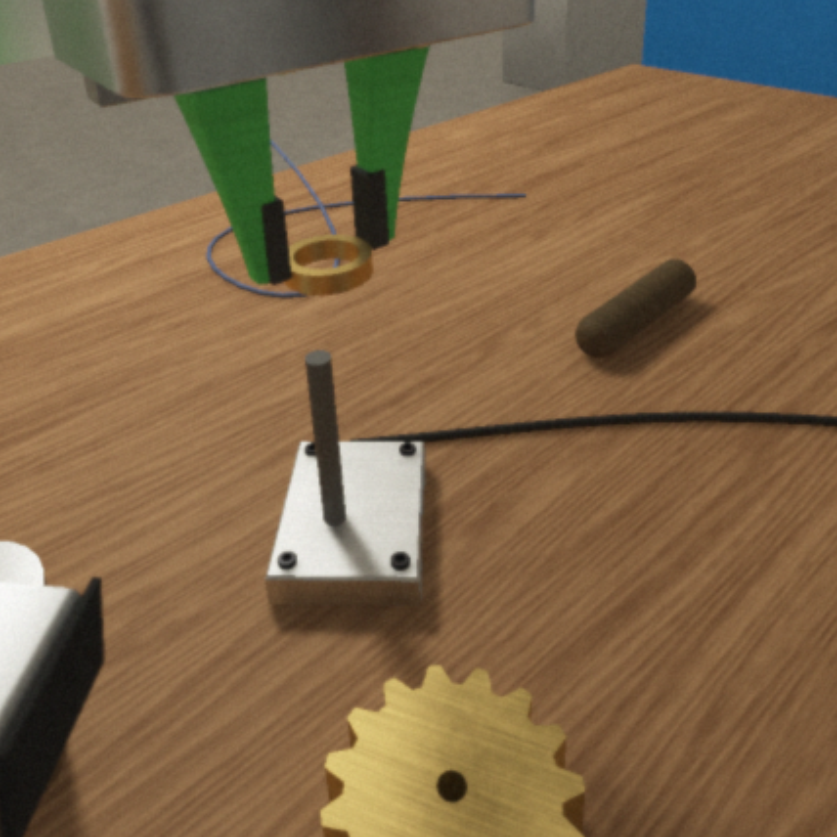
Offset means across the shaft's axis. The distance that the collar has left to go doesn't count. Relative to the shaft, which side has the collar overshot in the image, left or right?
Right

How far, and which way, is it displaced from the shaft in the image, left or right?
5.0 mm right

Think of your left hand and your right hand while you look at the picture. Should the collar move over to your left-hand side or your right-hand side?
It should move over to the left-hand side.
